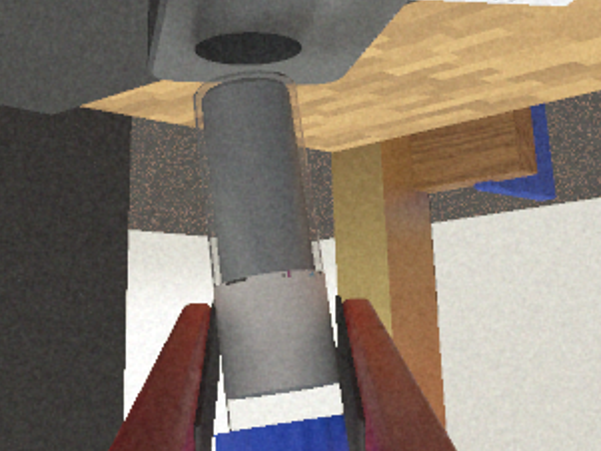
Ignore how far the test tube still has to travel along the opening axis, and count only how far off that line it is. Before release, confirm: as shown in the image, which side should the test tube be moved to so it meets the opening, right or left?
Right
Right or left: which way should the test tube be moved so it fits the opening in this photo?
right
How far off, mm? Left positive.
0.9 mm
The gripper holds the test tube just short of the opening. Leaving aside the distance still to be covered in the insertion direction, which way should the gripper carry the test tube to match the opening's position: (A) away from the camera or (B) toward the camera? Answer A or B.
B
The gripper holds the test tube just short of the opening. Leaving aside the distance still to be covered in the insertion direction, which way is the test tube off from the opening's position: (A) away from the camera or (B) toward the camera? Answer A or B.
A
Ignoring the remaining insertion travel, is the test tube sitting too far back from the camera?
Yes.
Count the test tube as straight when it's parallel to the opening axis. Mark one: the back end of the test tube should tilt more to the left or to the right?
left
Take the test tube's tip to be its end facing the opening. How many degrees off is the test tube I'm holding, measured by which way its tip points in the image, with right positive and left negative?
-6°
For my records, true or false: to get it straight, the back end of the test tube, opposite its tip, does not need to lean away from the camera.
False
